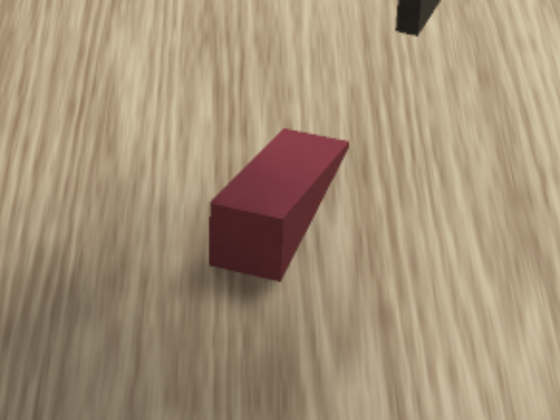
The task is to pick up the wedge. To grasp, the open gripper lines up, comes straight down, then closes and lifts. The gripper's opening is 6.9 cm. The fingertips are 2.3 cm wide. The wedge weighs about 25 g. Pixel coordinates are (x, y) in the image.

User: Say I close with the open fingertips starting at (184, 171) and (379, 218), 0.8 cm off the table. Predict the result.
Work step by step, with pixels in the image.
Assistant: Way in: clear.
The fingers overlap it by 1.1 cm from their tips.
Width at the pads: 2.4 cm
Once gripped, the pads press on it head-on.
Weight: about 25 g
Center of mass: (273, 200), 0.5 cm horizontally from the middle of where it's gripped
The pads can hold that.
Answer: It's held firmly, and lifts cleanly.
